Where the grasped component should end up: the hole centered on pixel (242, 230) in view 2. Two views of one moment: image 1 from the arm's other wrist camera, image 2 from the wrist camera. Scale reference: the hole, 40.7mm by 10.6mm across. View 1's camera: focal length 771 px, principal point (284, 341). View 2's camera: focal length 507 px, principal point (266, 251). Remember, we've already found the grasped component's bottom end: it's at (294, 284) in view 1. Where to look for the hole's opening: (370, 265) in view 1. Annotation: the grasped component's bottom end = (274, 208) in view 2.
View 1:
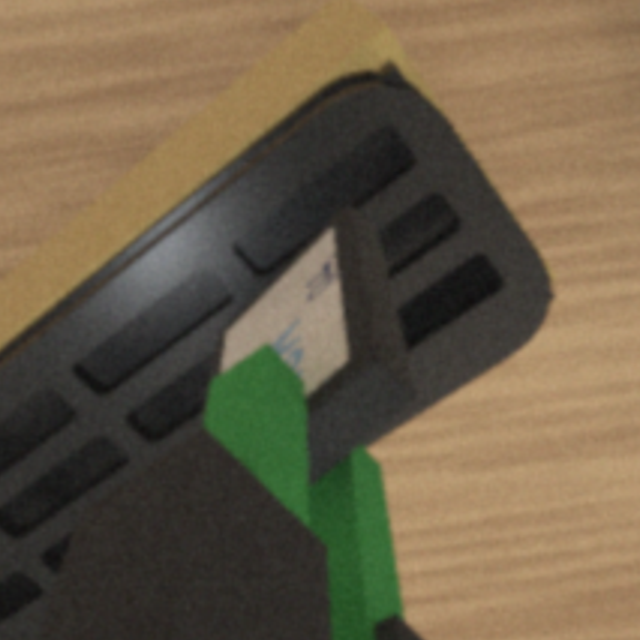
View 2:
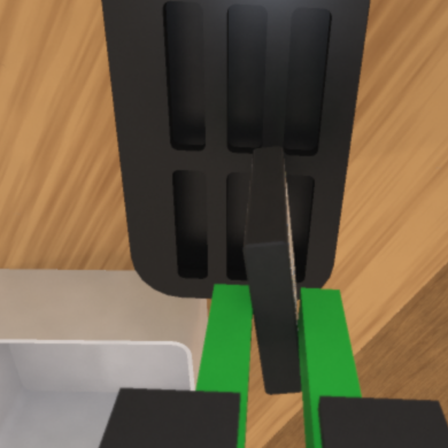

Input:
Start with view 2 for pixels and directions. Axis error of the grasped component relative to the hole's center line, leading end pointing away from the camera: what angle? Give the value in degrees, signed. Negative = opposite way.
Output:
2.2

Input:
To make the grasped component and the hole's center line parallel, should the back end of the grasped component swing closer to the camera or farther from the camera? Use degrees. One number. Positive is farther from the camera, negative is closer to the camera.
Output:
2.2

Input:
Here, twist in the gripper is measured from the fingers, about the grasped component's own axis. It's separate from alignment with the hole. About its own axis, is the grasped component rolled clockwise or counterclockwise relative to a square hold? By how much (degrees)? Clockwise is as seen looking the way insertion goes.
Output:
9.0° counterclockwise

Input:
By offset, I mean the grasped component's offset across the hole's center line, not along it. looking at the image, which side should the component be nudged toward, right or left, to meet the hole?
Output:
left

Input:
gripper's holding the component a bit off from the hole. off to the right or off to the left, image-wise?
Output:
to the right

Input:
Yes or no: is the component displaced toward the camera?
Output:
Yes

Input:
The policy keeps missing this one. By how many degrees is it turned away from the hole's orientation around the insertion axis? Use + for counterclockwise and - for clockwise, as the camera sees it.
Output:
9.0°
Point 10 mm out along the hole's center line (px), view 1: (376, 285)
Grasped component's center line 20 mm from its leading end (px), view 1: (294, 332)
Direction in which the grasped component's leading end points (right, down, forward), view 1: [0.01, -0.49, 0.87]
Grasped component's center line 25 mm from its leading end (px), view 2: (275, 248)
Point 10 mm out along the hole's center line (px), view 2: (240, 245)
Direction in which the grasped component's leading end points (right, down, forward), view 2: [0.01, -0.49, 0.87]
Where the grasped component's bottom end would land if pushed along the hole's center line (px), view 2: (274, 195)
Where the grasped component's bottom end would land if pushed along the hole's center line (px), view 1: (293, 267)
